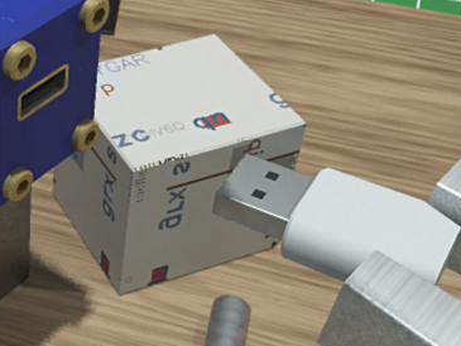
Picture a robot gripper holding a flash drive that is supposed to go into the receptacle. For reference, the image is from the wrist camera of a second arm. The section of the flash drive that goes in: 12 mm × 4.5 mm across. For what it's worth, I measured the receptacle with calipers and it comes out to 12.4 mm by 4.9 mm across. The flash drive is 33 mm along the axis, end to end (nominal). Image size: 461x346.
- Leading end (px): (229, 183)
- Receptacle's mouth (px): (43, 92)
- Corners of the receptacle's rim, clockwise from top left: (20, 96), (65, 67), (64, 88), (20, 117)
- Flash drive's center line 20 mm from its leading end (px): (354, 230)
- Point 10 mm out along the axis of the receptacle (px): (85, 115)
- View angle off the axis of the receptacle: 59°
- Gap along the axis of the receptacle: 39.5 mm
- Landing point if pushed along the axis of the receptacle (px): (43, 82)
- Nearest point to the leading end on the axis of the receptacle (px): (227, 193)

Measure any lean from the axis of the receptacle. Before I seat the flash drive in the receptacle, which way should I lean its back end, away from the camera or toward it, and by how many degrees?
Toward the camera, by 5 degrees.

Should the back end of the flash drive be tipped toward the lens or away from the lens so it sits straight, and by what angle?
Toward the lens, 5°

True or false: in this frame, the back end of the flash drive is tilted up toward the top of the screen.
True

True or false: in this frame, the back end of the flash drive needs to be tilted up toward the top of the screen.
False

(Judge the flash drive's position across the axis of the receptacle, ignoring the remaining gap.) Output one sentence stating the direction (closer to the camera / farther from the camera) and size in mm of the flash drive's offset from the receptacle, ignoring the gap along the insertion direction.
The flash drive is 1.6 mm closer to the camera.

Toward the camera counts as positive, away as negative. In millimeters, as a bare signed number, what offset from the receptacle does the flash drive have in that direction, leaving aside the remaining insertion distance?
1.6
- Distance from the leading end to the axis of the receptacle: 2.3 mm
